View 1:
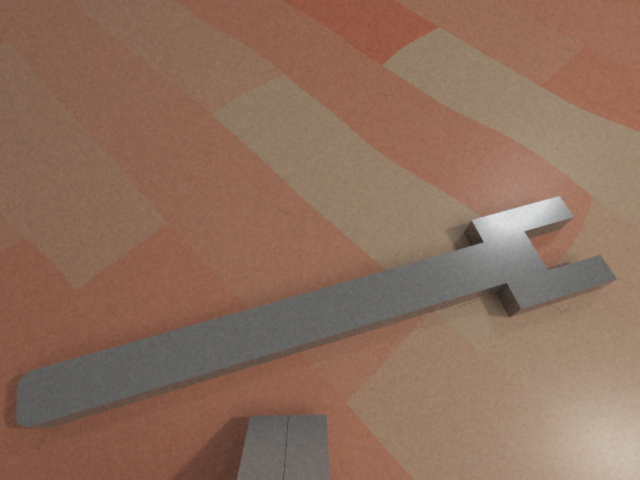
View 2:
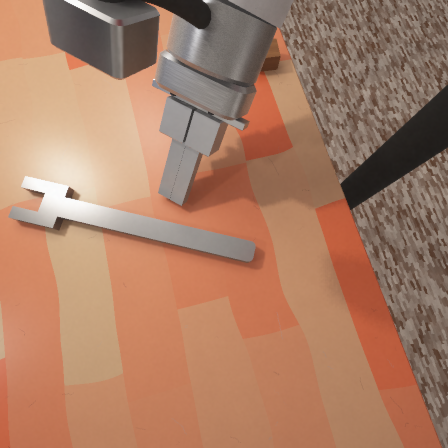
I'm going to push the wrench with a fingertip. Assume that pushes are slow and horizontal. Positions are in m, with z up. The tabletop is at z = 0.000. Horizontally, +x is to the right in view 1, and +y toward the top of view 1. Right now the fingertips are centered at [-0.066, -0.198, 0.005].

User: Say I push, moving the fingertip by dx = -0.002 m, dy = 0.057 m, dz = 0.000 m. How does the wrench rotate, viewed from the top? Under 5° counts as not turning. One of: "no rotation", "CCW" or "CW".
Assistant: CW

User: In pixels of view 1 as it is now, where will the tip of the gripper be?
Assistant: [288, 284]

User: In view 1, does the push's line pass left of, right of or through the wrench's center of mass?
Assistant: Left of it

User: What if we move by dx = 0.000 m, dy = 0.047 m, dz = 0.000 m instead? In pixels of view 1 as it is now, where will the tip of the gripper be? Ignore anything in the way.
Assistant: [293, 305]

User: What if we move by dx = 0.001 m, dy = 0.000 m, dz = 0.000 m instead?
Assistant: [291, 428]
